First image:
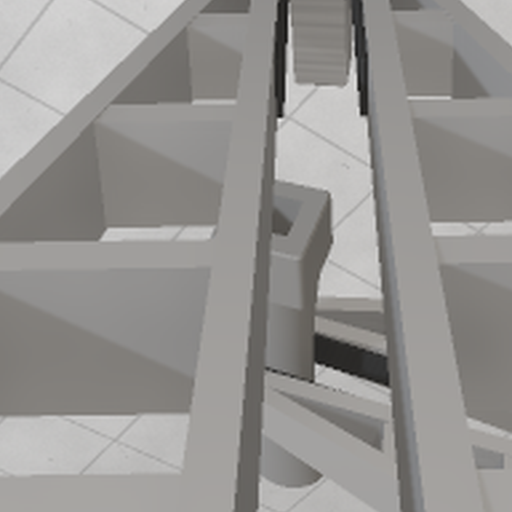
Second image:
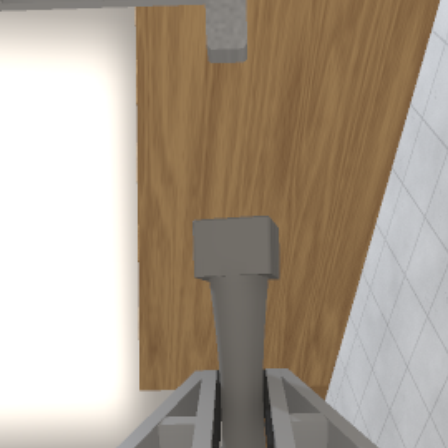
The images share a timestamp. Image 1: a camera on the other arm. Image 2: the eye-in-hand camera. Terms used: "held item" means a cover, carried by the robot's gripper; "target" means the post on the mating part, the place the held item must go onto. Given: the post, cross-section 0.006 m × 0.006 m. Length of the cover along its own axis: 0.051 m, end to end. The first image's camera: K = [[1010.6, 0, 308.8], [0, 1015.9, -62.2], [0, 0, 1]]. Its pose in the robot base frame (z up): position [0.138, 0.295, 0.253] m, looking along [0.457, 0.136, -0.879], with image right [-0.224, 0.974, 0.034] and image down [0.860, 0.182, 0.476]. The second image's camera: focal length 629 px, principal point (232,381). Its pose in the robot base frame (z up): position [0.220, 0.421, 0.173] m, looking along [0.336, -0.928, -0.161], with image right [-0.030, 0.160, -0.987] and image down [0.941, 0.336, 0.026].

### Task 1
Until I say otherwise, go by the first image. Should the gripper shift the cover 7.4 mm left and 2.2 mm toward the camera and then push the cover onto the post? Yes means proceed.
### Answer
No. That move goes the wrong way. Turn the cover 11 degrees clockwise, as seen from its tail end. Shift the cover 7.4 mm right and 2.2 mm toward the camera. Then push it straight on.
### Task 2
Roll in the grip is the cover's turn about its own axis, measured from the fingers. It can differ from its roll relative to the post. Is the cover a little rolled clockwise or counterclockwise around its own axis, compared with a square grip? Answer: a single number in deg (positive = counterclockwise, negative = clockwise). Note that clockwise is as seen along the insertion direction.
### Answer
11
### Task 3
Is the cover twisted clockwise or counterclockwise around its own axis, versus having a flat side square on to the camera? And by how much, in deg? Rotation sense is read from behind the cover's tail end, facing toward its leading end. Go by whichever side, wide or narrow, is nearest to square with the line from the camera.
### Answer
counterclockwise, 24 degrees
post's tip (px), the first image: (324,72)
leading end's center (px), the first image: (272,213)
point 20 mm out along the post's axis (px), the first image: (329,200)
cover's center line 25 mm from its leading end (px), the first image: (282,343)
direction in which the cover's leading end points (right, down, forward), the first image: [-0.04, -0.87, -0.49]
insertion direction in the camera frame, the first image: [-0.04, -0.87, -0.49]
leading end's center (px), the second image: (237,223)
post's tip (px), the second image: (227,56)
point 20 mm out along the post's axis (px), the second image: (231,190)
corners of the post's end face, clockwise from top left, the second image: (210,49), (243,48), (243,62), (212,63)
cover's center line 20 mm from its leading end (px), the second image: (240,343)
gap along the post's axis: 23.8 mm
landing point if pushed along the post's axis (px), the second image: (233,76)
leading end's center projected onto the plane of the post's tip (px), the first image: (260,64)
